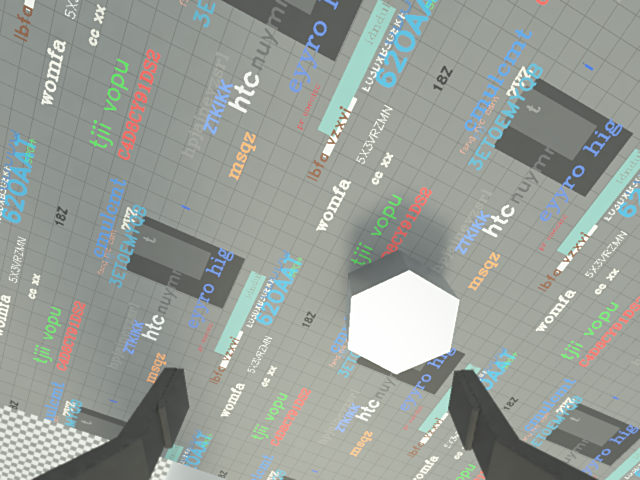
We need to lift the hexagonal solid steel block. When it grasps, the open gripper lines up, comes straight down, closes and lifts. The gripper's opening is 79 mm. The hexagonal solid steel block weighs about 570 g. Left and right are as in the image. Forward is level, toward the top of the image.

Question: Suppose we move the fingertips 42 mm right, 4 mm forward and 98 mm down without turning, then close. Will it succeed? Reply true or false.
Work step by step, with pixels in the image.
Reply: Open fingertips: (324, 250) and (470, 251)
Their height above the table: 10 mm
Way in: clear.
The fingers overlap it by 17 mm from their tips.
They only catch its edge, so the first finger pushes it aside.
Answer: false
